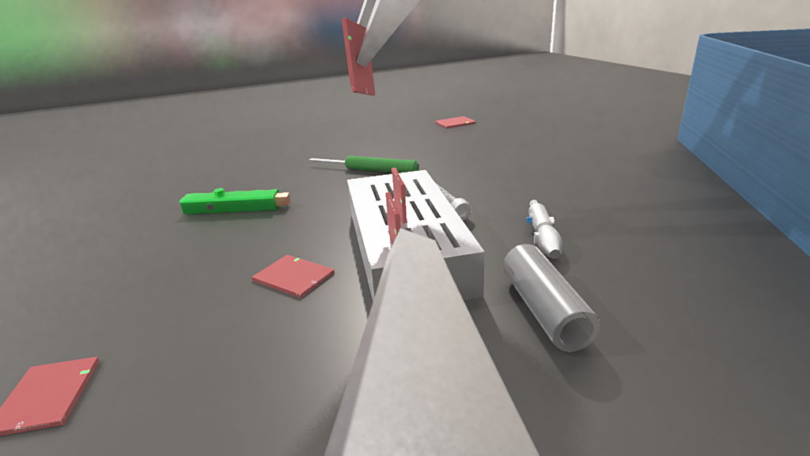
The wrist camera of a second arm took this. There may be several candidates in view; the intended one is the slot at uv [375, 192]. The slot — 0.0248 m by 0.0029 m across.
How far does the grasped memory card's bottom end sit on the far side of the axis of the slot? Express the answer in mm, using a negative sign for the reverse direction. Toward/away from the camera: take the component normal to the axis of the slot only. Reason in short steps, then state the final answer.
Lower end at [364, 93], slot at [375, 192]
Gap along the axis ≈ 54.3 mm
Pushed straight in, it lands at [374, 198]
Its miss has a component of 5.4 px to the near side
Scale that way ≈ 0.71 px/mm
Offset = 5.4 / 0.71 = 7.6 mm
=> -7.6
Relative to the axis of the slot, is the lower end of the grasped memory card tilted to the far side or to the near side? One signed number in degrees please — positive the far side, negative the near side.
-18
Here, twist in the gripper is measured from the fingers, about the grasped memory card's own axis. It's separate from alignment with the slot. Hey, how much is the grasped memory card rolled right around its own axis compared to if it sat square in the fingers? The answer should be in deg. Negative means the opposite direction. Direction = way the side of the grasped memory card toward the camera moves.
-29
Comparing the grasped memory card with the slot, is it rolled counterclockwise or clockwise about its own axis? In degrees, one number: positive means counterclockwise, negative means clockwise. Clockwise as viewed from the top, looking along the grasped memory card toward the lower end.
-29
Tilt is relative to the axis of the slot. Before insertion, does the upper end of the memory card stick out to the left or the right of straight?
left
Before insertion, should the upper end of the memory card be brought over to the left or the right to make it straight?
right
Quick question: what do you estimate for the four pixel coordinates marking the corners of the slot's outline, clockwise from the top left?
[369, 184], [374, 184], [381, 200], [376, 201]
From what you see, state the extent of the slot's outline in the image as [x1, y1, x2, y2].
[369, 184, 381, 201]
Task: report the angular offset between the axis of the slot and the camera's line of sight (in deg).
68
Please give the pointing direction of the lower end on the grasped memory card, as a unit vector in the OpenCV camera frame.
[0.12, 0.98, 0.18]
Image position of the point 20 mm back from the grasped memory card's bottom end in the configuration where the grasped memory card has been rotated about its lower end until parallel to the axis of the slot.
[359, 49]
